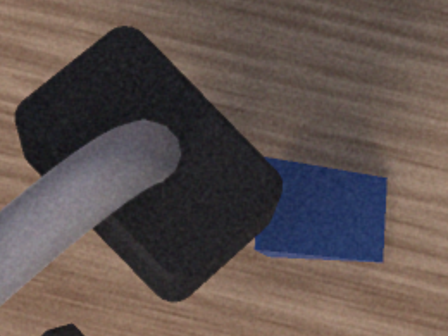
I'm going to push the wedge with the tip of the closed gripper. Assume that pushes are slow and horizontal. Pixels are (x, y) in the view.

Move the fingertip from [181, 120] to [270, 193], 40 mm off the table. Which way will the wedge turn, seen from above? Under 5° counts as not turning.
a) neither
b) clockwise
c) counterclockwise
a
